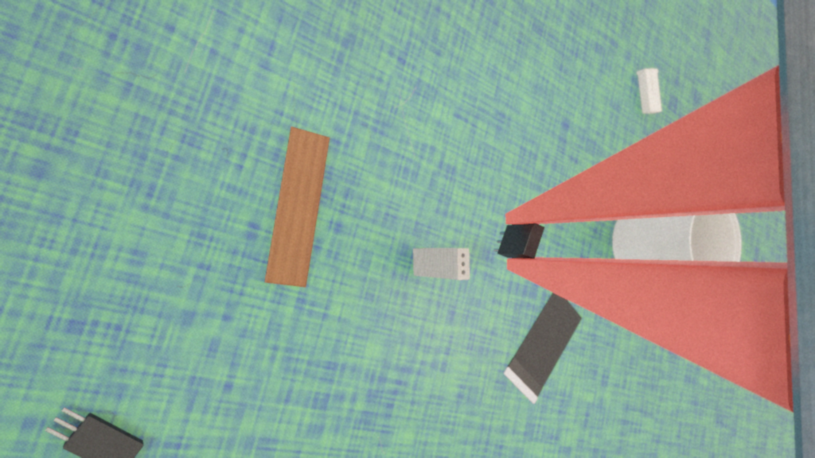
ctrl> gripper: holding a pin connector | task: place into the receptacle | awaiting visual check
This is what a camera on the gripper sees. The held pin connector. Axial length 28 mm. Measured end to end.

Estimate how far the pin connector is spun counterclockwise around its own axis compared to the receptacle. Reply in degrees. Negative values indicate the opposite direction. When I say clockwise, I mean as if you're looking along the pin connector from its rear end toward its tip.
-22
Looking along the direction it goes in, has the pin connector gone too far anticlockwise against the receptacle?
No
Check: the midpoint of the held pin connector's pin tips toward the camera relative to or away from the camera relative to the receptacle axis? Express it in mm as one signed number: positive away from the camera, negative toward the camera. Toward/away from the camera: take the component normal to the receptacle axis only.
3.9
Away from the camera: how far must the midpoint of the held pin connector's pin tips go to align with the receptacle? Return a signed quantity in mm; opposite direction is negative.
-3.9
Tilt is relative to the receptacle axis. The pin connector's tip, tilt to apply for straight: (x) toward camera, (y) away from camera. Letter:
x
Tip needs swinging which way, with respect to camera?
Toward the camera.
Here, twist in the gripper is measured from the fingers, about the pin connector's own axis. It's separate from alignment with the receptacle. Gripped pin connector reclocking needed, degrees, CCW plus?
+22°
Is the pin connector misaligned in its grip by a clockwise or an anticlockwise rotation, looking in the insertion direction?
Clockwise
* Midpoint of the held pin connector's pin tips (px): (498, 241)
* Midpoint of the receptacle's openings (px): (463, 264)
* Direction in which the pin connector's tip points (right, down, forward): [-0.24, 0.04, 0.97]
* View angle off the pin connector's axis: 25°
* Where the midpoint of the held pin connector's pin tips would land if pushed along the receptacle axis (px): (471, 242)
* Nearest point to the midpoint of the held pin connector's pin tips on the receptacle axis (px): (490, 265)
